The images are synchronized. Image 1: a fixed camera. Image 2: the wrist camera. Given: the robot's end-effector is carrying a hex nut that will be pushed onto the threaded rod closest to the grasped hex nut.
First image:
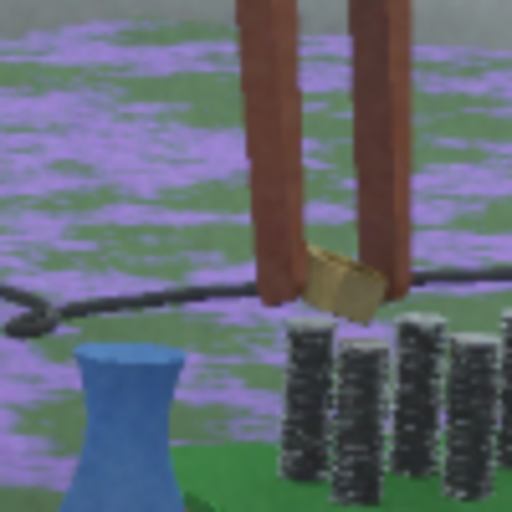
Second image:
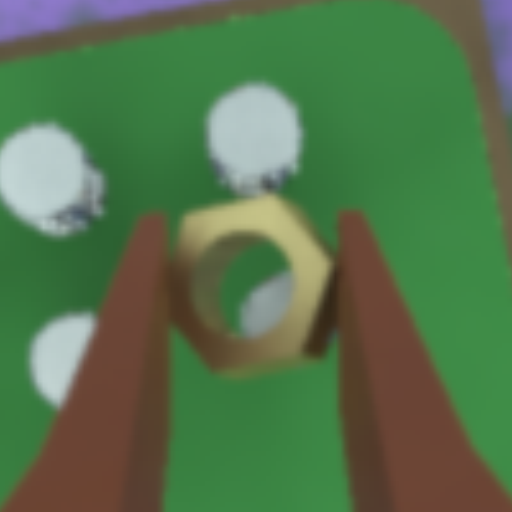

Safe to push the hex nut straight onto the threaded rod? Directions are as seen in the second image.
Not yet. Swing the hex nut's top 19° right and 5° down in the image, pivoting on its leading end. Shift the hex nut 1.7 mm right and 2.2 mm down in the image. Then slide it straight on.
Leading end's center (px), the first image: (328, 307)
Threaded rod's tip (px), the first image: (311, 321)
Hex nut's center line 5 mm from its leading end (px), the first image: (341, 275)
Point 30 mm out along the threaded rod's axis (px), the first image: (322, 115)
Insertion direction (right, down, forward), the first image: [-0.05, 1.00, 0.08]
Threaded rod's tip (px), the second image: (290, 320)
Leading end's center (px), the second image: (269, 293)
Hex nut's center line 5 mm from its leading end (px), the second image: (249, 286)
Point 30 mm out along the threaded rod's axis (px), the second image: (297, 312)
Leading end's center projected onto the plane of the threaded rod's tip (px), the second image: (269, 294)
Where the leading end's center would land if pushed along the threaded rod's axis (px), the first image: (327, 324)
